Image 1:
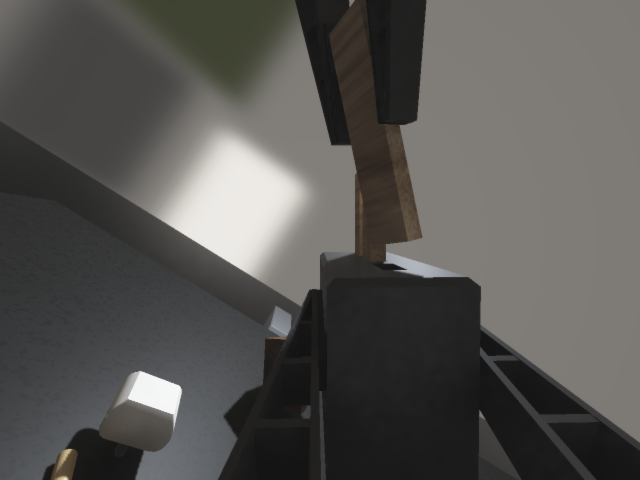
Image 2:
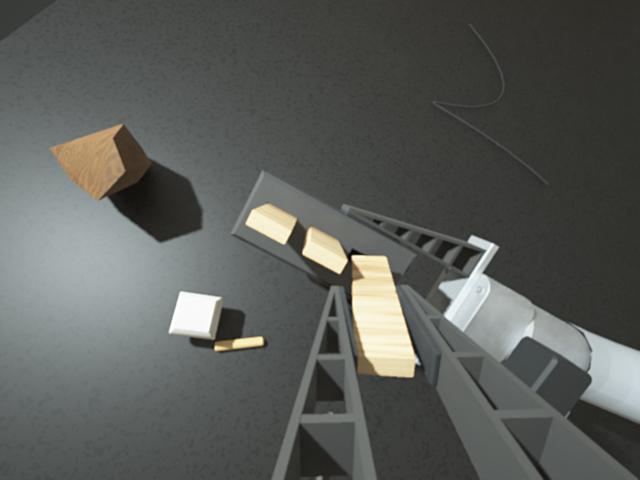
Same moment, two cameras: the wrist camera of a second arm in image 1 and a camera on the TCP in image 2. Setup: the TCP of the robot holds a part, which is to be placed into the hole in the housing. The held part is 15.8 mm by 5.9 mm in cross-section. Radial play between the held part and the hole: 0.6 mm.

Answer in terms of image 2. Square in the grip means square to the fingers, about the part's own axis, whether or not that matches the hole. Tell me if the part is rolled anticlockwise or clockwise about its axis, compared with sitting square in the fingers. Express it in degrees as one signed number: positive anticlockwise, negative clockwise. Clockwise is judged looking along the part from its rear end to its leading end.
1
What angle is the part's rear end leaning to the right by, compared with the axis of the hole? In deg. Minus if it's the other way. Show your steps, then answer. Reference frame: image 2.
Leading end at [368, 262]
50 mm back along its center line: [377, 323]
If it were straight, that would be at [397, 301]
The difference has a component of 18.2 px to the left
At about 3.09 px/mm, that's 18.2 / 3.09 = 5.9 mm
Its rear end leans asin(5.9 / 50) = 7° that way, so its leading end points to the right
Answer: -7
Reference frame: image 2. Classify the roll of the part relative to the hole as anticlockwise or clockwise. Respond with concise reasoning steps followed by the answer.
Across its leading end, its midline runs from [352, 261] to [385, 262]
Matched to the hole, that would run from [354, 254] to [382, 269]
So it's rolled about 29° anticlockwise
Answer: Anticlockwise
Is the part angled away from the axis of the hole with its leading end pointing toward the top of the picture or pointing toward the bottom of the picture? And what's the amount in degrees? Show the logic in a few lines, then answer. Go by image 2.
Leading end at [368, 262]
50 mm back along its center line: [377, 323]
If it were straight, that would be at [397, 301]
The difference has a component of 23.7 px toward the bottom of the picture
At about 2.93 px/mm, that's 23.7 / 2.93 = 8.1 mm
Its rear end leans asin(8.1 / 50) = 9° that way, so its leading end points toward the top of the picture
Answer: 9° up
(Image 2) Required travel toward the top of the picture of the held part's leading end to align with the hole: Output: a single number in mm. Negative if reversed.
-1.7
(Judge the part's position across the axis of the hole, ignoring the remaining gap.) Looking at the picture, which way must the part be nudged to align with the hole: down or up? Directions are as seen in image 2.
Down
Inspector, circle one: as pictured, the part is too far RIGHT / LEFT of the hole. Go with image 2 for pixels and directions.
Right
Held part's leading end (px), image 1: [395, 242]
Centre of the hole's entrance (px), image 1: [388, 266]
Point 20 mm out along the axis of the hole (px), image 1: [388, 201]
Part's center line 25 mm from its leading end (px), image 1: [379, 161]
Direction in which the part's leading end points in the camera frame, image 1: [0.20, 0.98, 0.01]
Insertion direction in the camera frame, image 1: [0.00, 1.00, 0.03]
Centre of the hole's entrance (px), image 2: [363, 261]
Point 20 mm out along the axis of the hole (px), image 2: [370, 272]
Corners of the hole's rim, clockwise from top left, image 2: [352, 247], [381, 263], [374, 275], [345, 259]
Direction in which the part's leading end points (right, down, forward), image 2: [0.09, -0.33, 0.94]
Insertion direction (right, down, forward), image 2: [-0.02, -0.18, 0.98]
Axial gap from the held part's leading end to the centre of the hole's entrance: 7.5 mm
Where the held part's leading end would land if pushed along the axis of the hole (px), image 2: [366, 258]
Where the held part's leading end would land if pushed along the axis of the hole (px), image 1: [395, 266]
